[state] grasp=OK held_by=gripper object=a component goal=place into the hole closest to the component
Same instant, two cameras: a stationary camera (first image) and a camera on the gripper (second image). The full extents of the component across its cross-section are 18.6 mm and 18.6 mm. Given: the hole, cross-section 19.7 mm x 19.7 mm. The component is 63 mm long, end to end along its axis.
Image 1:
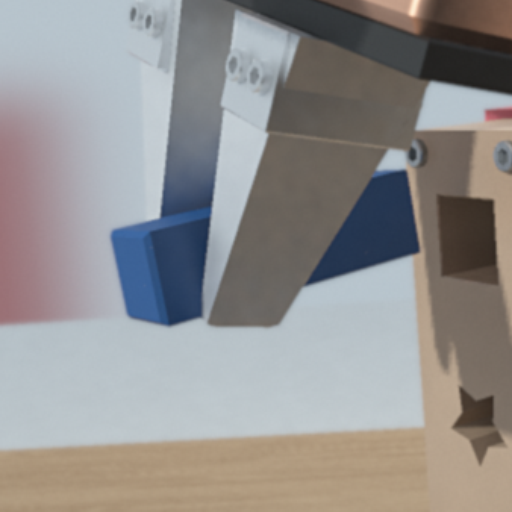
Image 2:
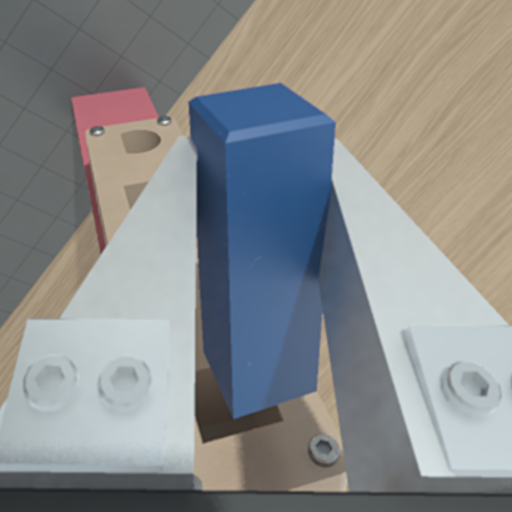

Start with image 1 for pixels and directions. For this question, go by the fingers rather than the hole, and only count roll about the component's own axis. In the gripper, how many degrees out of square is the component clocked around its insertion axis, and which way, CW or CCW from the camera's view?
18° CCW

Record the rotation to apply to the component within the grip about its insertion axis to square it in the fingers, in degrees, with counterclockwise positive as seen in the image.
-18°

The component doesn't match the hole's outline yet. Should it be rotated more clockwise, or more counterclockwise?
It should be rotated more clockwise.

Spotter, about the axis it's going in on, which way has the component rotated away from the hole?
Counterclockwise

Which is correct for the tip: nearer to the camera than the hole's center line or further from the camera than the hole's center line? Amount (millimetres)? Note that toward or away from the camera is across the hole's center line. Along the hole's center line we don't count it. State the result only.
further, 1.5 mm

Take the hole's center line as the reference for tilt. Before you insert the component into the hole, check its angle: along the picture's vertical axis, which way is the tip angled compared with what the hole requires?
Up

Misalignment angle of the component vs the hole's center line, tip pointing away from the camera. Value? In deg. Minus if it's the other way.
-1

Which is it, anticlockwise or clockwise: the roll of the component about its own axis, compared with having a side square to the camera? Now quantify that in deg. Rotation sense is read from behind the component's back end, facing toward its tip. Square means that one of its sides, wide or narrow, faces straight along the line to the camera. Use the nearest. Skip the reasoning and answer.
clockwise, 9°

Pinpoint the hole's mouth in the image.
(466, 239)

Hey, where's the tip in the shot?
(391, 210)

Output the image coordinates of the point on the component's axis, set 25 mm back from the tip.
(298, 234)

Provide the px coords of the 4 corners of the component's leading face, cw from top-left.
(365, 174), (407, 173), (420, 246), (376, 244)

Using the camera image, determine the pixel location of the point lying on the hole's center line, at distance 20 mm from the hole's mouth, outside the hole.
(398, 253)

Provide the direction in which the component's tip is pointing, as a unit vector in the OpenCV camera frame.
[0.82, -0.24, 0.52]

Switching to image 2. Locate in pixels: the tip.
(257, 374)

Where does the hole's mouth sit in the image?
(230, 395)

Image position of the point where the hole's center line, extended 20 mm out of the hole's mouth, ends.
(229, 340)

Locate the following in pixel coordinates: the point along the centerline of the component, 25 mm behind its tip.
(257, 285)

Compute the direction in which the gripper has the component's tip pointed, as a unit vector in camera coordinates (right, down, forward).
[0.05, 0.89, 0.46]

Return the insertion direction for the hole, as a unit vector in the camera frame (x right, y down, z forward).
[0.03, 0.85, 0.53]

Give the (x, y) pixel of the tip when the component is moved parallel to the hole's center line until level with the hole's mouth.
(255, 425)

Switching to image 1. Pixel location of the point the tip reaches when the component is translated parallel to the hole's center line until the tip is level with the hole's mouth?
(454, 199)
